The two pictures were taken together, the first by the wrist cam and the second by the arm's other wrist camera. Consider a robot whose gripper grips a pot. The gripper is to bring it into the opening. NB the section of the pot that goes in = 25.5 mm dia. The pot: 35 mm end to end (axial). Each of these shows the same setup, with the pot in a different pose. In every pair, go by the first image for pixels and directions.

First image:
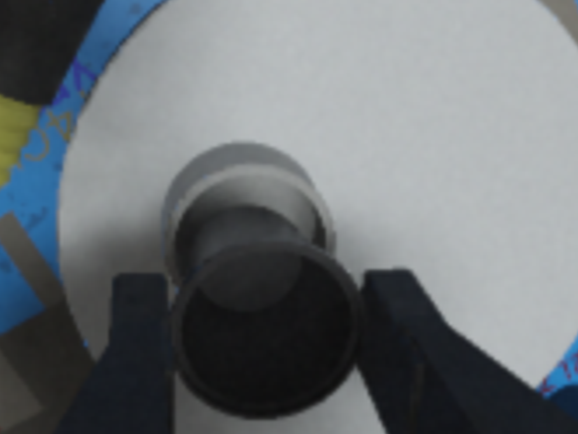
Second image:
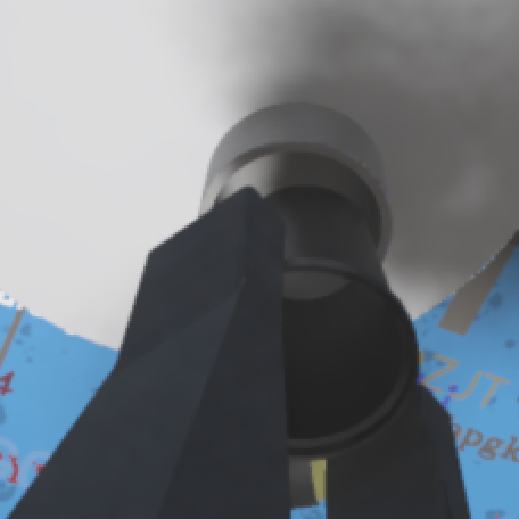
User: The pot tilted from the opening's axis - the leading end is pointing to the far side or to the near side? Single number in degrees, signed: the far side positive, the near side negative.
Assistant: 0
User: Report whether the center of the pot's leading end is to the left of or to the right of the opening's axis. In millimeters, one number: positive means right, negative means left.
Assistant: -2
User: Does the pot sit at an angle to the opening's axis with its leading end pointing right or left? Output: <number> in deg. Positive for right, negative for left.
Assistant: 0
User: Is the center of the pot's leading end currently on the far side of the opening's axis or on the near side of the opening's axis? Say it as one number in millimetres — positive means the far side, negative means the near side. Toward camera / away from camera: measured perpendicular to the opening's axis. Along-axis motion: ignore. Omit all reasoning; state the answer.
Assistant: 1
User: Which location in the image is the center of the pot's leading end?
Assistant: (247, 260)

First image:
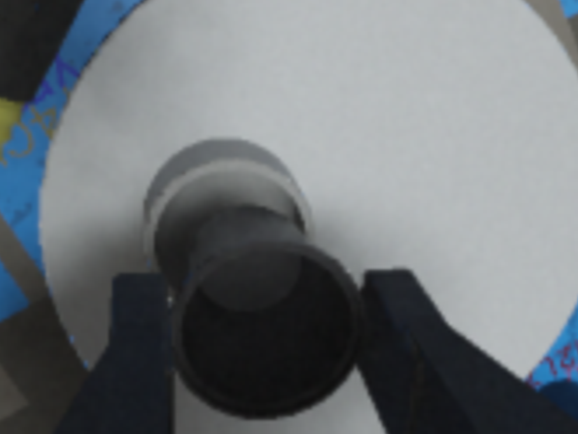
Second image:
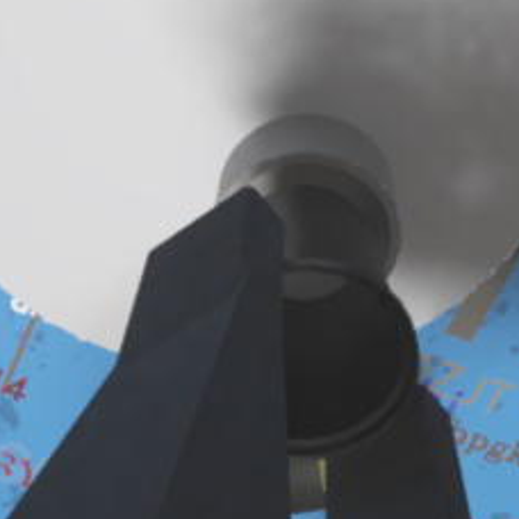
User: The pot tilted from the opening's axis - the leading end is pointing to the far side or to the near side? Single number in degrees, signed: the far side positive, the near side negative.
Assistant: 0
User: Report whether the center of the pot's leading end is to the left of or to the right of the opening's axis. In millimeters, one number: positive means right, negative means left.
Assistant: 3
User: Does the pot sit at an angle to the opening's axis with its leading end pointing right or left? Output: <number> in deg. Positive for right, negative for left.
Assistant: 0
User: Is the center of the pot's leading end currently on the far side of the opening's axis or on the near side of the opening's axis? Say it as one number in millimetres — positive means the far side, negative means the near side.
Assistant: 2
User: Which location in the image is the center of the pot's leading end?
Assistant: (247, 260)

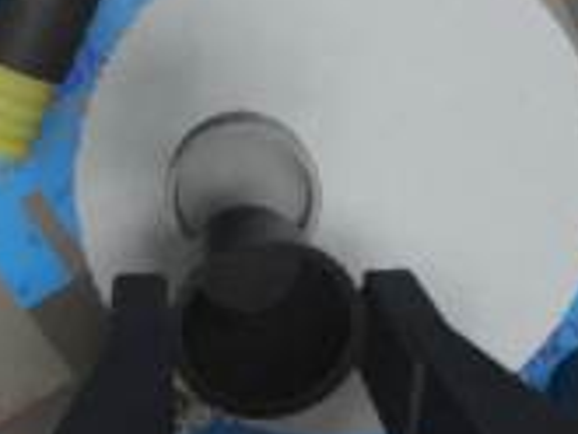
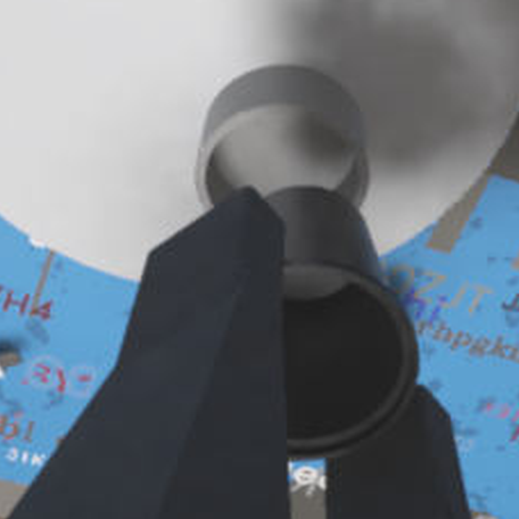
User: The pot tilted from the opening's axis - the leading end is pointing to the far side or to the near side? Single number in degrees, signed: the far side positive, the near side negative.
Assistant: -5
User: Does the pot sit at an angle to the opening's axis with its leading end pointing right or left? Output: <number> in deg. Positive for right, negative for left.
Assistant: -5
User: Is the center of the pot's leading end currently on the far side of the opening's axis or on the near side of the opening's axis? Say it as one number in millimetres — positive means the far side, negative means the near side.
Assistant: 7
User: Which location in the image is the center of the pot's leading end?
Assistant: (247, 260)
